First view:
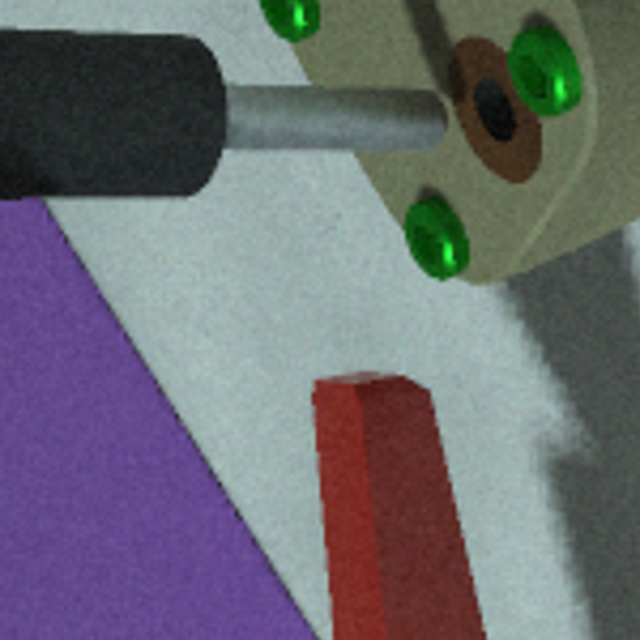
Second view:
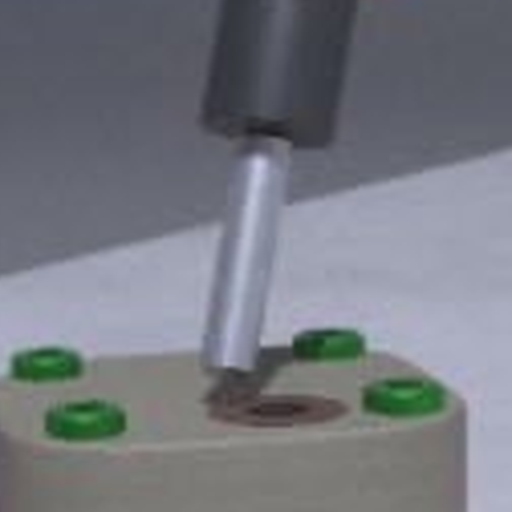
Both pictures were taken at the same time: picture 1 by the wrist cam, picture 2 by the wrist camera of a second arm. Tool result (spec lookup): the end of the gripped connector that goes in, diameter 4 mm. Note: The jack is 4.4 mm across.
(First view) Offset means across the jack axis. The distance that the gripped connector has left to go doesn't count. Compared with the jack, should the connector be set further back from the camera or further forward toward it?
Further forward
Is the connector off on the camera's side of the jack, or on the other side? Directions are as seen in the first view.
the other side
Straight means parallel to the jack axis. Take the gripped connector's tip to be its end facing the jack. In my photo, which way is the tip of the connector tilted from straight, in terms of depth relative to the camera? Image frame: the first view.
Away from the camera
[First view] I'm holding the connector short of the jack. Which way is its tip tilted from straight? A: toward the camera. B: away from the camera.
B
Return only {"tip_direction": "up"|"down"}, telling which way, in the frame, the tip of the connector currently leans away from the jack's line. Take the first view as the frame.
{"tip_direction": "down"}
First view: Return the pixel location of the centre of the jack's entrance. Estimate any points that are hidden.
x=495, y=109
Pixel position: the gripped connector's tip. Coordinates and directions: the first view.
x=434, y=120
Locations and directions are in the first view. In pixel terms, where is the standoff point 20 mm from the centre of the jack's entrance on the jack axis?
x=220, y=221
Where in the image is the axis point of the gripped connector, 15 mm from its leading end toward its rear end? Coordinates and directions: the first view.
x=228, y=117
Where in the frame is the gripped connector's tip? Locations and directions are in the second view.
x=225, y=377
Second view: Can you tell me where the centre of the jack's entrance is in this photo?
x=277, y=410
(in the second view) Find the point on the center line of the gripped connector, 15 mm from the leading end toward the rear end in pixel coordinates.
x=259, y=173
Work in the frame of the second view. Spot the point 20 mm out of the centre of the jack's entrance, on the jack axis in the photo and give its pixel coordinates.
x=270, y=129
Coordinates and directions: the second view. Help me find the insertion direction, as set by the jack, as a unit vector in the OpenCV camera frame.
[0.05, 0.98, 0.20]
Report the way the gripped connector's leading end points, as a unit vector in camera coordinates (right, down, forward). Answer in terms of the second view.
[-0.17, 0.98, -0.08]
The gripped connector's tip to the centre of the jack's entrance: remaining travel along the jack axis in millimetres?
2.2 mm
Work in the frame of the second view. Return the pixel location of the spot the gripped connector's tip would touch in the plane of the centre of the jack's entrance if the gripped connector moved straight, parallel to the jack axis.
x=226, y=407
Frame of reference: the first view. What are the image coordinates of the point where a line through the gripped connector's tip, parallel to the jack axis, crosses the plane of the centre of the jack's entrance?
x=463, y=108
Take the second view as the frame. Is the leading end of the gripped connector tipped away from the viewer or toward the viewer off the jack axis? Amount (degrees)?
18 deg toward
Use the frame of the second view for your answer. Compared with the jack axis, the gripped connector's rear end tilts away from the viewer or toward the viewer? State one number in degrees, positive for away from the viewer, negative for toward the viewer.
18
